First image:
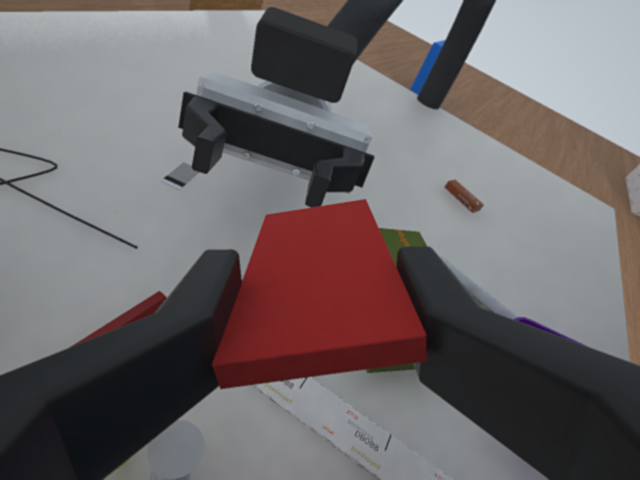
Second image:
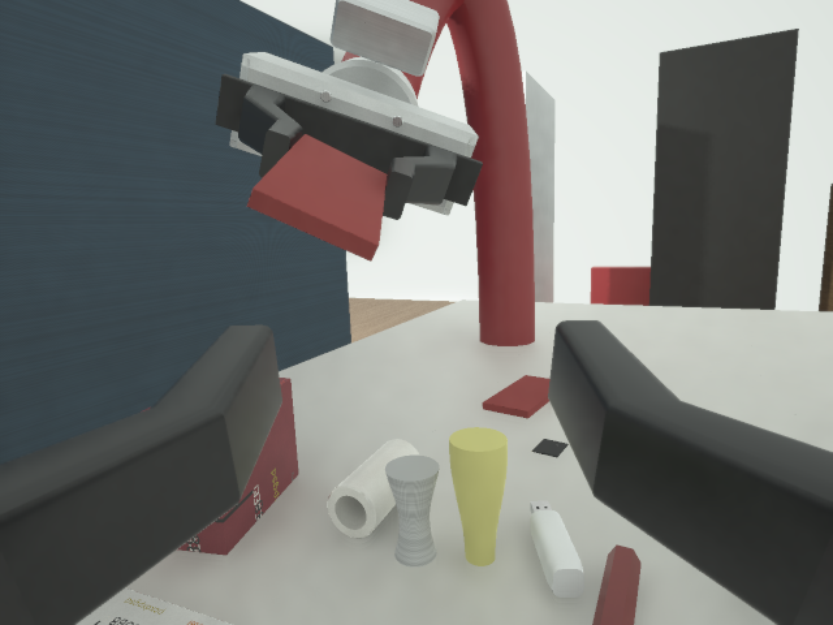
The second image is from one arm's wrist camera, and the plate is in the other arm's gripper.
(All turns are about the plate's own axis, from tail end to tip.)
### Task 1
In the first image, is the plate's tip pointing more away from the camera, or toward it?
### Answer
Away
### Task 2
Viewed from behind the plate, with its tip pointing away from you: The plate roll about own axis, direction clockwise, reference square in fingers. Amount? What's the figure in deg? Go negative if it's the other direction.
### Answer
-8.4
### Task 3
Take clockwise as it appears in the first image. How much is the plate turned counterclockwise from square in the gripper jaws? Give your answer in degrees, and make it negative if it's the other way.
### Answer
+8.4
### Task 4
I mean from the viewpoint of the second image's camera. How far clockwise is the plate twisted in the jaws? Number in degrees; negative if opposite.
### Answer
+8.4
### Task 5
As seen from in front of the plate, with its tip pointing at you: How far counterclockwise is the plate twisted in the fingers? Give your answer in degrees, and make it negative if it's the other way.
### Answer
-8.4
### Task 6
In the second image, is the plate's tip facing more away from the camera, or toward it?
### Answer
Toward
